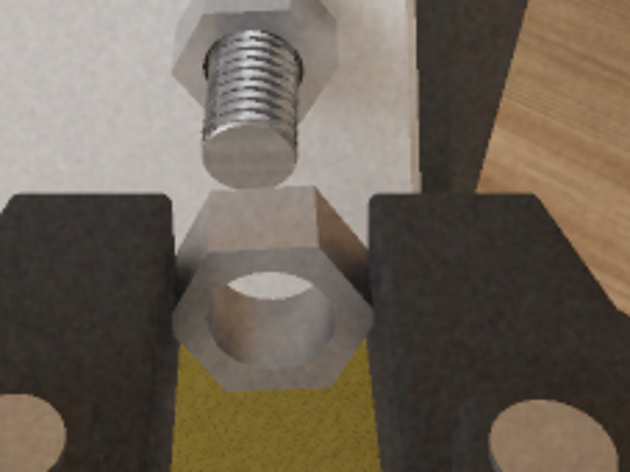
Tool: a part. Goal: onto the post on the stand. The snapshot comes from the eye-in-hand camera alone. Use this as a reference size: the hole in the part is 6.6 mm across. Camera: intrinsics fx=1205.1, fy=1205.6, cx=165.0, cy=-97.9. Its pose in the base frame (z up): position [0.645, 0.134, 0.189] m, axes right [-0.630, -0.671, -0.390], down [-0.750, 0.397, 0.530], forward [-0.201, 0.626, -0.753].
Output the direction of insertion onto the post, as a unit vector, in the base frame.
[0.18, 0.25, -0.95]
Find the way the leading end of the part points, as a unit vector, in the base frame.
[0.10, 0.35, -0.93]
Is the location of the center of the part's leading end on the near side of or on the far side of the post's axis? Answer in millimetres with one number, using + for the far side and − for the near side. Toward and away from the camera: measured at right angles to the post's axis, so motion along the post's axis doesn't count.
1
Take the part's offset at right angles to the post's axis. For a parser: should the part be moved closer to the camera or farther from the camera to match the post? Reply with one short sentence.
It should be moved closer to the camera.
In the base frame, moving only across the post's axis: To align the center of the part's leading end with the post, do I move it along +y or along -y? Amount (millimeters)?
1 mm +y
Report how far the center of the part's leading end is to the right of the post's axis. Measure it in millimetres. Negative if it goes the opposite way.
1
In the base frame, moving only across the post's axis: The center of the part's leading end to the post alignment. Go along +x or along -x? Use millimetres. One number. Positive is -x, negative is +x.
-1
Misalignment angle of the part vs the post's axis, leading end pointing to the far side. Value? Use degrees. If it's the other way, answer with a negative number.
7
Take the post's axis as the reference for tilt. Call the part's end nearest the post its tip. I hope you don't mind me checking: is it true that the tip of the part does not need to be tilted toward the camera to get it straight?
No
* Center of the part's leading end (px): x=269, y=253
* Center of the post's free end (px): x=248, y=159
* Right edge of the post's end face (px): x=297, y=161
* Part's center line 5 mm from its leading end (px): x=271, y=320
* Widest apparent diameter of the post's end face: 96 px
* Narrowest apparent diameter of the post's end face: 70 px
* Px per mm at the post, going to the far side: 12.1
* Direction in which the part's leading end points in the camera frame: [0.06, -0.43, 0.90]
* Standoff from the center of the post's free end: 7 mm
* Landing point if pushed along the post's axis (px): x=271, y=168
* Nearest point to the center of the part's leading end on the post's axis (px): x=244, y=243
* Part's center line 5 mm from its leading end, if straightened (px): x=267, y=328
